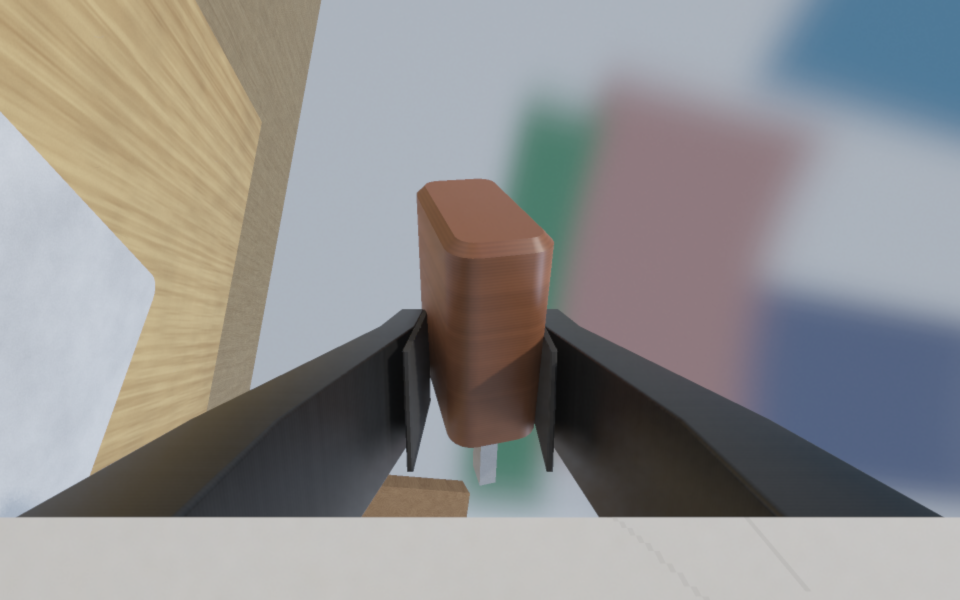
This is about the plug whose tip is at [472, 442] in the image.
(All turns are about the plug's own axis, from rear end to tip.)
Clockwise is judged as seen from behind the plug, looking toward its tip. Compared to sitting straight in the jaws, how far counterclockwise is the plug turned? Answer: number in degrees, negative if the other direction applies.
16

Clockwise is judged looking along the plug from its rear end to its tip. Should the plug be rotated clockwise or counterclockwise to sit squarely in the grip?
Clockwise

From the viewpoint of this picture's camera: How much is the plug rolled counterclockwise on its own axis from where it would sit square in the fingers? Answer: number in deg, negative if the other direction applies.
16

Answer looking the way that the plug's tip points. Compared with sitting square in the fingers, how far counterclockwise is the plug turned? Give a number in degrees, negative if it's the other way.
16
